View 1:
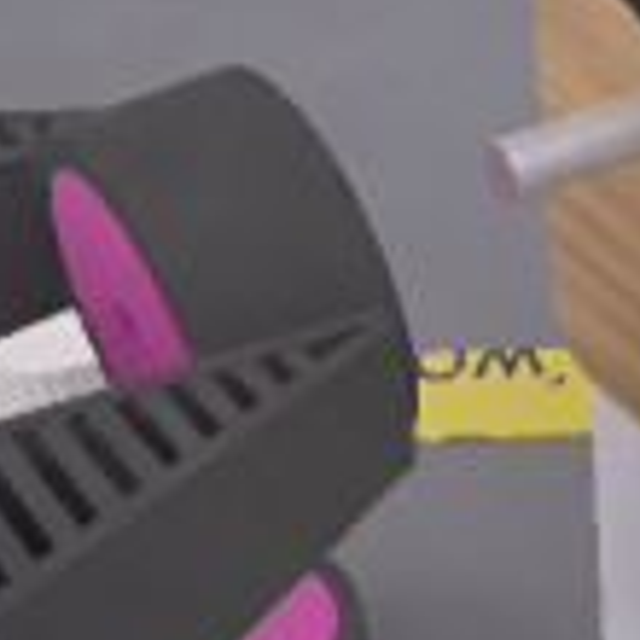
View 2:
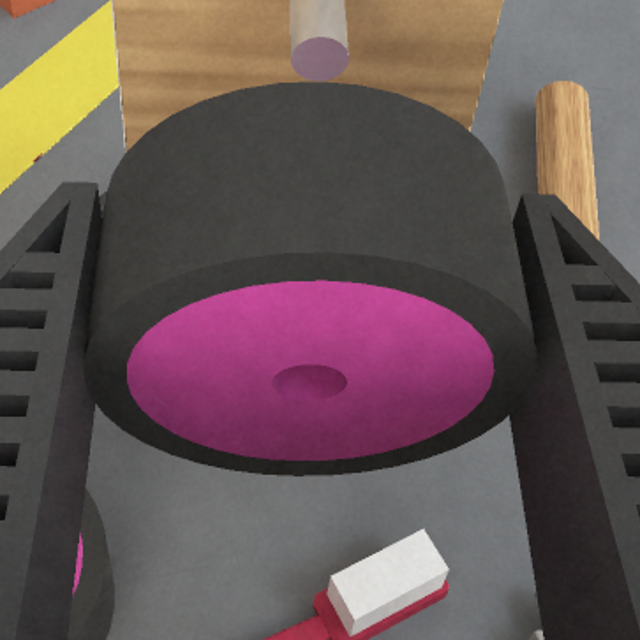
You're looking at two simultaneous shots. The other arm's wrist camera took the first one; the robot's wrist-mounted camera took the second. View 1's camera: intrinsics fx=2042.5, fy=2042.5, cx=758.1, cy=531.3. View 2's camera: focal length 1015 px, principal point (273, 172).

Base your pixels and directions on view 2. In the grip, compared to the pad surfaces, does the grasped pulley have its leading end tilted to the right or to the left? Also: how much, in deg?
0 deg
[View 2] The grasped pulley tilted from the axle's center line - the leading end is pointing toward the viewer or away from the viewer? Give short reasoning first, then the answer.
Leading end at (304, 217)
20 mm back along its center line: (309, 370)
If it were straight, that would be at (309, 365)
The difference has a component of 5.3 px away from the viewer
At about 5.26 px/mm, that's 5.3 / 5.26 = 1.0 mm
Its back end leans asin(1.0 / 20) = 3° that way, so its leading end points toward the viewer
=> toward
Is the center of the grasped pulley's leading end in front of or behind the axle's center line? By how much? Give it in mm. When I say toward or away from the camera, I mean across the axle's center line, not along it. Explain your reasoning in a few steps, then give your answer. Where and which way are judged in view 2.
View 2: leading end at (304, 217), axle at (319, 59)
View 1: leading end at (315, 264), axle at (500, 173)
Let g be the gap along the axis, d the offset away from view 2's camera, and s the offset to the right in view 2
s ≈ -2.6 mm
In view 2 it looks 18.1 mm out along the axis: 0.65 g + 0.76 d + 0.01 s = 18.1
In view 1 it looks 2.6 mm across the axis (down is positive): 0.88 d + 0.48 s = 2.6
Solving: g = 22.8 mm, d = 4.4 mm
=> 4.4 mm behind
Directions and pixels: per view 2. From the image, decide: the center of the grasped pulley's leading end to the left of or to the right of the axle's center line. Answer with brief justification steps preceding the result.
Leading end at (304, 217), axle at (319, 59)
Gap along the axis ≈ 22.8 mm
Pushed straight on, it lands at (300, 85)
Its miss has a component of 20.1 px to the left
Scale that way ≈ 7.72 px/mm
Offset = 20.1 / 7.72 = 2.6 mm
=> left
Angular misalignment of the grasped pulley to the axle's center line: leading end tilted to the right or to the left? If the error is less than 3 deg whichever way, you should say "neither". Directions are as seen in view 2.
neither
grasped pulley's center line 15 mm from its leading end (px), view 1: (190, 315)
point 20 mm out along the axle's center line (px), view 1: (342, 229)
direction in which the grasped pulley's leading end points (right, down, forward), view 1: [0.80, -0.42, 0.43]
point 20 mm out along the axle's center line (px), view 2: (325, 173)
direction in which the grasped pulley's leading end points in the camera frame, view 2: [0.00, -0.76, 0.65]
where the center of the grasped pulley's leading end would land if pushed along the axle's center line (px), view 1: (493, 200)
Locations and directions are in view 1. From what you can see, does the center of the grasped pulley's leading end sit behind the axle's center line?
yes
